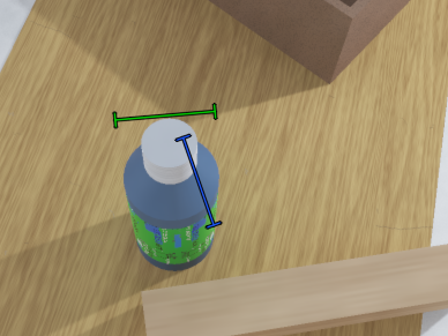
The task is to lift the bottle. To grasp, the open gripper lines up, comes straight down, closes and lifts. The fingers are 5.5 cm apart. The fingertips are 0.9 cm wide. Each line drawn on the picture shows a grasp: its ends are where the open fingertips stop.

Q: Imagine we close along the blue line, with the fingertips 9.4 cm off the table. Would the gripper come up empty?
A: Yes
